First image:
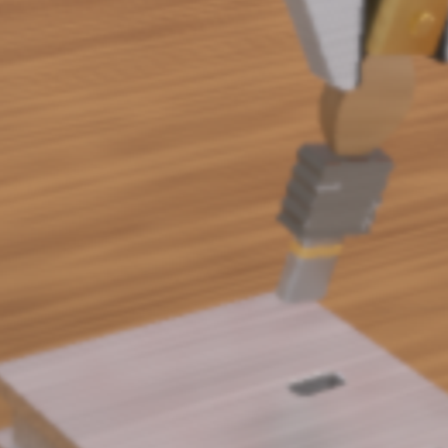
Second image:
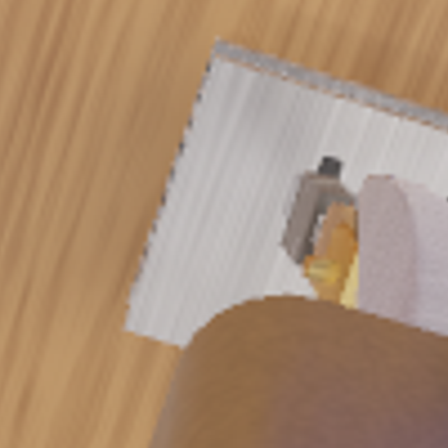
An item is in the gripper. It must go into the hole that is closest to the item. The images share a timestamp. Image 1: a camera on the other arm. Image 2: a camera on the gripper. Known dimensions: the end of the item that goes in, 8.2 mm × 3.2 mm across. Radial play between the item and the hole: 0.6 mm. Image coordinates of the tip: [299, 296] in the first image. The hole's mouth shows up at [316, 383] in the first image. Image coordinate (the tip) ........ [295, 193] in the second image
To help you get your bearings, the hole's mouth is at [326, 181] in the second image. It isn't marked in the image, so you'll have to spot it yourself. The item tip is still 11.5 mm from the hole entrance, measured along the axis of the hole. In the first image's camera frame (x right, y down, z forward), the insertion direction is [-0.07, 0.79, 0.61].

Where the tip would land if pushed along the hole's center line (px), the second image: [292, 171]
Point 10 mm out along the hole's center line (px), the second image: [330, 201]
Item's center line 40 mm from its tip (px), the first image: [386, 41]
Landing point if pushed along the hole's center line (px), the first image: [290, 364]

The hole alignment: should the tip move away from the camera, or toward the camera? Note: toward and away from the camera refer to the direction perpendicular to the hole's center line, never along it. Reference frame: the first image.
Toward

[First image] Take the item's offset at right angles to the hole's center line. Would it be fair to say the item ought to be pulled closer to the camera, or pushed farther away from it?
pulled

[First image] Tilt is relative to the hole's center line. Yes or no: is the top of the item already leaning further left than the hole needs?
no

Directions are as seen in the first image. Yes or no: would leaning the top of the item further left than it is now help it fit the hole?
yes
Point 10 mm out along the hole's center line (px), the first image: [324, 324]
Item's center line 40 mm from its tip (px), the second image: [351, 265]

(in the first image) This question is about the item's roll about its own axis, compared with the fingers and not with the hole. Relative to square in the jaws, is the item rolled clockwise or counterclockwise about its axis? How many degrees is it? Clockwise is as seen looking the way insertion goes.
Clockwise, 1°

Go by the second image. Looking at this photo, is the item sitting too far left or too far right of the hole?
It's sitting too far left.

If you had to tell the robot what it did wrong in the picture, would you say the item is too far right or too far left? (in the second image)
I'd say it's too far left.

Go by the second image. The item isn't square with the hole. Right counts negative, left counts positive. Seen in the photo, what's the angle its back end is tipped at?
-10°

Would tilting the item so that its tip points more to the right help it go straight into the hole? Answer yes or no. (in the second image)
yes
